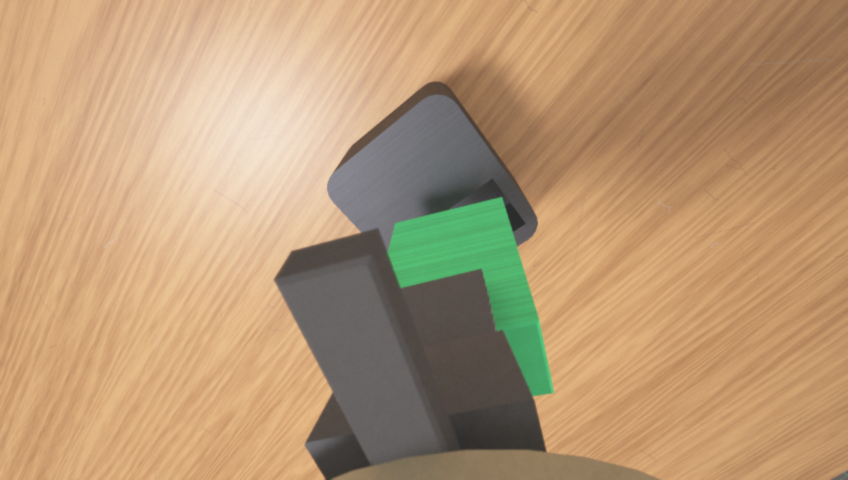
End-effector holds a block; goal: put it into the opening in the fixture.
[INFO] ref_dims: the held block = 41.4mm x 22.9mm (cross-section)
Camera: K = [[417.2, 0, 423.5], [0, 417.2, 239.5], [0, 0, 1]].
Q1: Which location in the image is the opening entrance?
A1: (466, 230)
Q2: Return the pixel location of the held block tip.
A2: (454, 235)
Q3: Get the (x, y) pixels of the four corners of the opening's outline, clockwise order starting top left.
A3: (408, 237), (492, 178), (526, 223), (444, 277)
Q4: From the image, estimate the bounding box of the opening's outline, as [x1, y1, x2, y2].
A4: [408, 178, 526, 277]
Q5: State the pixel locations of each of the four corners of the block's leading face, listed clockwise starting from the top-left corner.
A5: (398, 223), (500, 198), (511, 247), (414, 269)
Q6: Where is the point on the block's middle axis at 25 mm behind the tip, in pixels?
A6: (455, 269)
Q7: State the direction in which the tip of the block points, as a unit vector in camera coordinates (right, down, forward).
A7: [0.05, -0.46, 0.89]
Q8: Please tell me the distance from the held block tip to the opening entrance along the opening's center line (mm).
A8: 18 mm
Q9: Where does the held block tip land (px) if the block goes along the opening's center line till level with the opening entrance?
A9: (452, 217)
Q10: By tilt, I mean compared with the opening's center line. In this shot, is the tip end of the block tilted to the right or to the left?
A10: It's tilted to the right.
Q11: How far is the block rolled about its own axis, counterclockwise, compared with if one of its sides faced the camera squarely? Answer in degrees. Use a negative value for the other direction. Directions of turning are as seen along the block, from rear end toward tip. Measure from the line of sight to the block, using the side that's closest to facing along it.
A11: 12.7
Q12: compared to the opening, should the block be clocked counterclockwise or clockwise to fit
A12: counterclockwise
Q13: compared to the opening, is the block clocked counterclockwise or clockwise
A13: clockwise
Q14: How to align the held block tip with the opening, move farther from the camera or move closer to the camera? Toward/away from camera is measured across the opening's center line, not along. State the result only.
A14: Farther
